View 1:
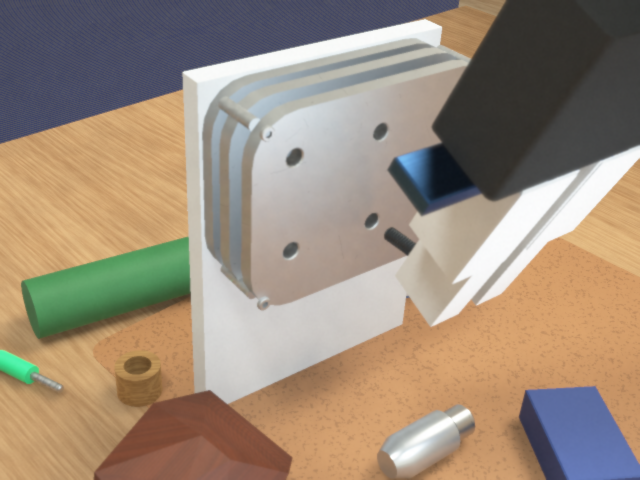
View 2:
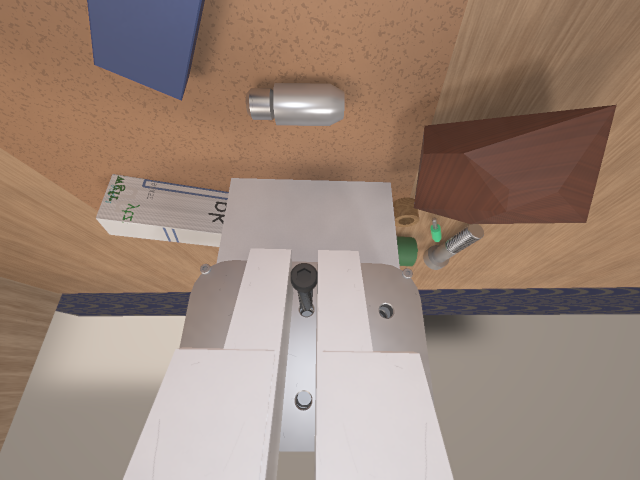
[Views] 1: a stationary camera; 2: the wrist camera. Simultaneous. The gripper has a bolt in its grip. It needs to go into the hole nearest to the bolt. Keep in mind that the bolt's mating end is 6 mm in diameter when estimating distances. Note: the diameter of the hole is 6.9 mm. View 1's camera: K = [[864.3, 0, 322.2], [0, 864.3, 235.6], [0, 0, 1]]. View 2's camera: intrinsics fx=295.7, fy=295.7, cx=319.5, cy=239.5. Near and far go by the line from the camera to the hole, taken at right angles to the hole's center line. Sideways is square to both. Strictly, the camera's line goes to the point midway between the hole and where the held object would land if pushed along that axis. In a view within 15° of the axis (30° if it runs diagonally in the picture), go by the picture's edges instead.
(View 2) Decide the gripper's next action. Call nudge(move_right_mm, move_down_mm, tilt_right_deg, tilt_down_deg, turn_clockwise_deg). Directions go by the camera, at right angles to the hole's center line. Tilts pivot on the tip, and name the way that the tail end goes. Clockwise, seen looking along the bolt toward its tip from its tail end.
nudge(0.0, 0.0, 0, 0, 0)
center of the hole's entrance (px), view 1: (372, 221)
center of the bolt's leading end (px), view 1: (389, 233)
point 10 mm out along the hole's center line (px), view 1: (388, 232)
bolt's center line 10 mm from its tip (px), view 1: (406, 245)
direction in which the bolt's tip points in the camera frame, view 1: [-0.60, -0.47, 0.65]
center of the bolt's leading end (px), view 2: (306, 304)
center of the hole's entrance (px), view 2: (306, 309)
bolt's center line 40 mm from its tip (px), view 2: (304, 277)
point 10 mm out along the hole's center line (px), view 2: (306, 304)
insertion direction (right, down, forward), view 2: [-0.03, 0.42, 0.91]
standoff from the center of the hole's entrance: 10.4 mm
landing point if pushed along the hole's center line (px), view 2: (306, 309)
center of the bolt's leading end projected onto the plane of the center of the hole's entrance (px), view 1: (372, 221)
